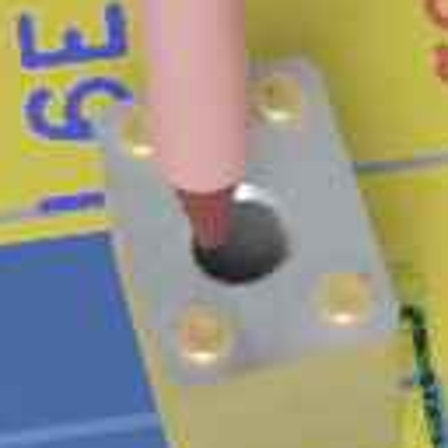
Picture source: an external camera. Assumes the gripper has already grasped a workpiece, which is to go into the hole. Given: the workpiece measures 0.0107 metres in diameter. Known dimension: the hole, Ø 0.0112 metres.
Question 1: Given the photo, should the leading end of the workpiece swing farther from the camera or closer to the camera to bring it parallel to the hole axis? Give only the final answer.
farther

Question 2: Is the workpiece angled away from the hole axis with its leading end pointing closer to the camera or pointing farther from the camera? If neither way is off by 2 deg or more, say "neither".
closer

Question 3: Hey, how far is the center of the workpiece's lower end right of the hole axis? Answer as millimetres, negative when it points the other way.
-3

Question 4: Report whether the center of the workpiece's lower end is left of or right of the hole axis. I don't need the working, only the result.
left

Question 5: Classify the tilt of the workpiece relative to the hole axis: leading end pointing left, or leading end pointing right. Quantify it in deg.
left, 1 deg

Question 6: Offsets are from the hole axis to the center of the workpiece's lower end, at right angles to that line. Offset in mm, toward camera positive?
7 mm

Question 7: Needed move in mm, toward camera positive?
-7 mm
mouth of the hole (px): [238, 236]
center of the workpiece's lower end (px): [213, 263]
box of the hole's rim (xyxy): [190, 194, 287, 278]
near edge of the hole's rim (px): [243, 278]
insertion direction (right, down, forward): [-0.02, 0.52, 0.85]
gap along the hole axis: 6 mm
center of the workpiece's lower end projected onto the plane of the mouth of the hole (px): [216, 290]
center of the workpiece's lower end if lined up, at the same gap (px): [235, 208]
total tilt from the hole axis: 5 deg
